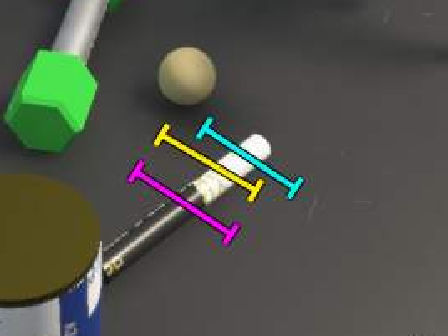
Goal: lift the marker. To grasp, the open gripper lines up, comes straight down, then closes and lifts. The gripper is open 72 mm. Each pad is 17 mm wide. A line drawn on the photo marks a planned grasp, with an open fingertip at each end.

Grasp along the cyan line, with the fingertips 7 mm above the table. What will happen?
It's held firmly, and lifts cleanly.
